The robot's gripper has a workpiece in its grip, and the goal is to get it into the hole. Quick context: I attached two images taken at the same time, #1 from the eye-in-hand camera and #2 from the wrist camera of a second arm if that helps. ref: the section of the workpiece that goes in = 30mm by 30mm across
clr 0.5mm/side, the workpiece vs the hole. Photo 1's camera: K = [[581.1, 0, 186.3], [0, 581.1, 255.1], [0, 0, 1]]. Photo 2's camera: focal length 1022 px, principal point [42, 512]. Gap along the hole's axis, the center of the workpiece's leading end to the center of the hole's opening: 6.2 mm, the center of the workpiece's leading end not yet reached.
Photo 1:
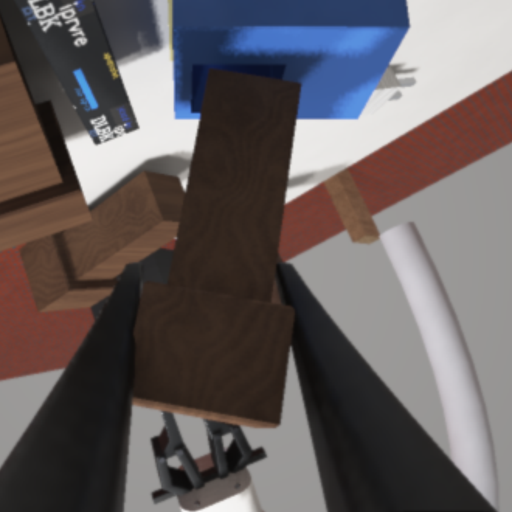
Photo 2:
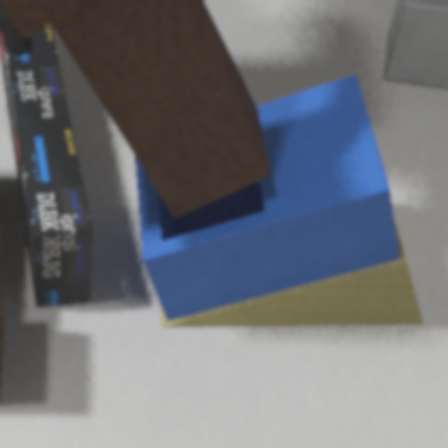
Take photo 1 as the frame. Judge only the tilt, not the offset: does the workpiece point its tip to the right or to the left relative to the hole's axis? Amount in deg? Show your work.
Tip at [249, 100]
50 mm back along its center line: [227, 236]
If it were straight, that would be at [255, 238]
The difference has a component of 28.0 px to the left
At about 3.13 px/mm, that's 28.0 / 3.13 = 8.9 mm
Its back end leans asin(8.9 / 50) = 10° that way, so its tip points to the right
Answer: 10° right

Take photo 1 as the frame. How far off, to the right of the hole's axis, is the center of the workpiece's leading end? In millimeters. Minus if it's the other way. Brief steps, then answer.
Tip at [249, 100], hole at [235, 90]
Gap along the axis ≈ 6.2 mm
Pushed straight in, it lands at [249, 85]
Its miss has a component of 14.3 px to the right
Scale that way ≈ 2.87 px/mm
Offset = 14.3 / 2.87 = 5.0 mm
Answer: 5.0

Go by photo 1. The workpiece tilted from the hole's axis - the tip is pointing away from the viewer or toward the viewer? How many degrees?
1° away

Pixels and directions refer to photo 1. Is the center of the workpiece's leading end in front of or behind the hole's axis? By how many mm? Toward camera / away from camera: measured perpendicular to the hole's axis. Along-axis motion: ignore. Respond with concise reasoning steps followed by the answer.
Photo 1: tip at [249, 100], hole at [235, 90]
Photo 2: tip at [216, 164], hole at [207, 192]
Let g be the gap along the axis, d the offset away from photo 1's camera, and s the offset to the right in photo 1
s ≈ 5.0 mm
In photo 1 it looks 3.7 mm out along the axis: 0.85 g + 0.53 d - 0.01 s = 3.7
In photo 2 it looks 6.7 mm out along the axis: 0.77 g - 0.63 d + 0.01 s = 6.7
Solving: g = 6.2 mm, d = -2.9 mm
Answer: 2.9 mm in front
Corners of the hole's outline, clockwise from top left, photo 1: [192, 64], [286, 64], [272, 113], [190, 113]
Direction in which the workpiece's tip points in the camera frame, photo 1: [0.18, -0.94, 0.28]
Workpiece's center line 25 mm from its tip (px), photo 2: [181, 100]
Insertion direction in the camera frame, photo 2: [0.36, 0.52, 0.77]
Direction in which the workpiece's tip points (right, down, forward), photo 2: [0.52, 0.47, 0.71]
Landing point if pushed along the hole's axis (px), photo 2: [221, 180]

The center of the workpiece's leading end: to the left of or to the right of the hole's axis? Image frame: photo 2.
Right

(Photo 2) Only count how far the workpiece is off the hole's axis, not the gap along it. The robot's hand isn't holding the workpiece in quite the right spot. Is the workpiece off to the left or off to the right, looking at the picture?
It's off to the right.
